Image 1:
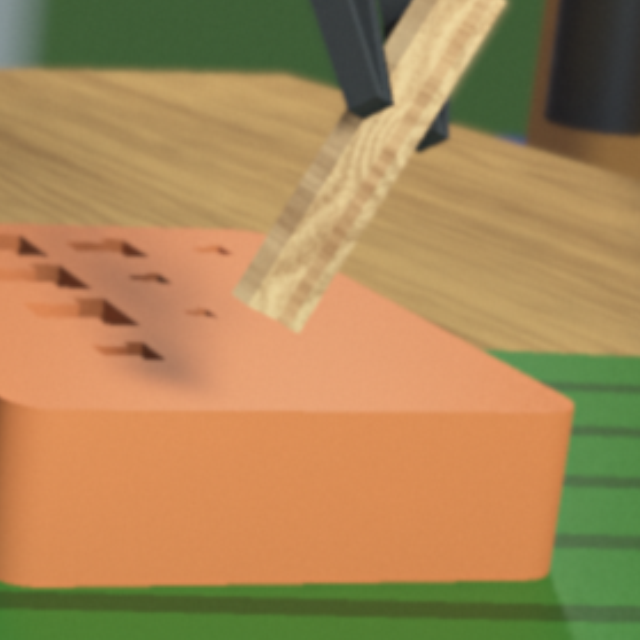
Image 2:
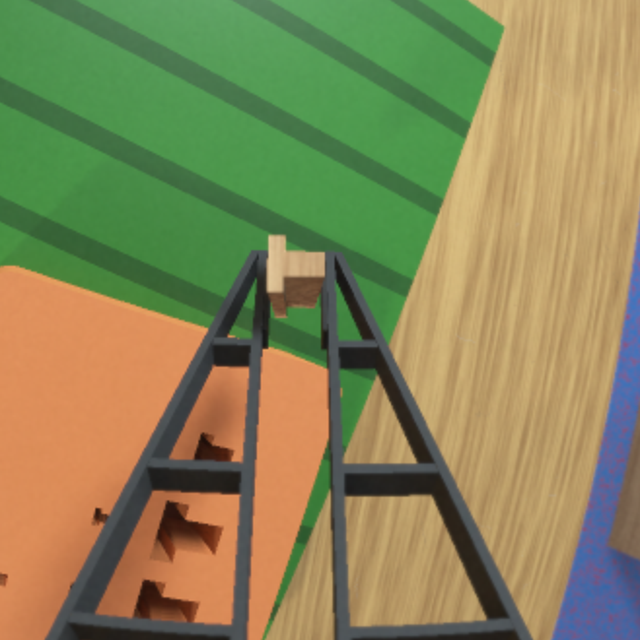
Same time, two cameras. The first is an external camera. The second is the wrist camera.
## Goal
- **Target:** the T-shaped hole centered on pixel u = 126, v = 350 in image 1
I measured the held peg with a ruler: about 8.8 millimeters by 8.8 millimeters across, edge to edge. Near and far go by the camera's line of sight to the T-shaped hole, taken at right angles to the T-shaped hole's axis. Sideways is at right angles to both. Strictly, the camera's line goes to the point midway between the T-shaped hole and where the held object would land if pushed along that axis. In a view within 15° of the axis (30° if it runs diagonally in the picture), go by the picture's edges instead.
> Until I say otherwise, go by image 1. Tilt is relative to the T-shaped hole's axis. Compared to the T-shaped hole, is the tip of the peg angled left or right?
Left.

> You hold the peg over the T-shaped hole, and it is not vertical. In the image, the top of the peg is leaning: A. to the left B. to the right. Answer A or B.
B

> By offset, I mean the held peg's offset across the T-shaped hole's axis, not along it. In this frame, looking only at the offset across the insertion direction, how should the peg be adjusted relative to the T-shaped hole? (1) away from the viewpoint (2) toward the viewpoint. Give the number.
1

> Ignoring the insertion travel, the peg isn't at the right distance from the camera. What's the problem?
It's too close to the camera.

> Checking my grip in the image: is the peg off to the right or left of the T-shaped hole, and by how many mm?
Right, 19.0 mm

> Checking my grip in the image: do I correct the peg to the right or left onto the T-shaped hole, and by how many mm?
Left, 19.0 mm

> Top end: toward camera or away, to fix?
toward

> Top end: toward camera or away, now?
away

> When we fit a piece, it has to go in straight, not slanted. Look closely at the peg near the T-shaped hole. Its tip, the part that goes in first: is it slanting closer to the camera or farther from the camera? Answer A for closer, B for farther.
A
